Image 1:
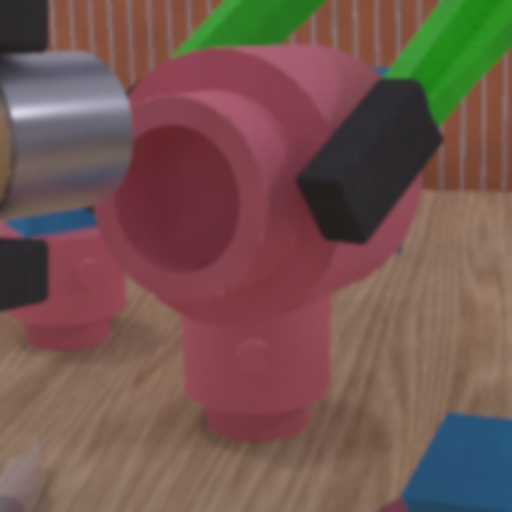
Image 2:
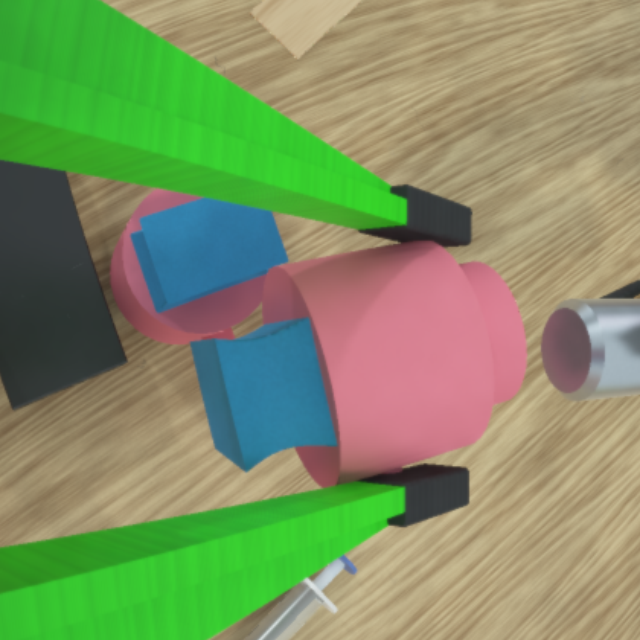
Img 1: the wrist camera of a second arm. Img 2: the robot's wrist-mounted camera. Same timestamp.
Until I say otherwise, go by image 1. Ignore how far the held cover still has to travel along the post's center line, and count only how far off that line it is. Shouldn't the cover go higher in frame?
Yes

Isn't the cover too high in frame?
No

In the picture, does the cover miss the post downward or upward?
It misses downward in the picture.

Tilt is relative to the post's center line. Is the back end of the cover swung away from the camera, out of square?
Yes

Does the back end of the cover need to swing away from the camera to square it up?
No

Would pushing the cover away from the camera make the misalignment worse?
No

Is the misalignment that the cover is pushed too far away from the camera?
No
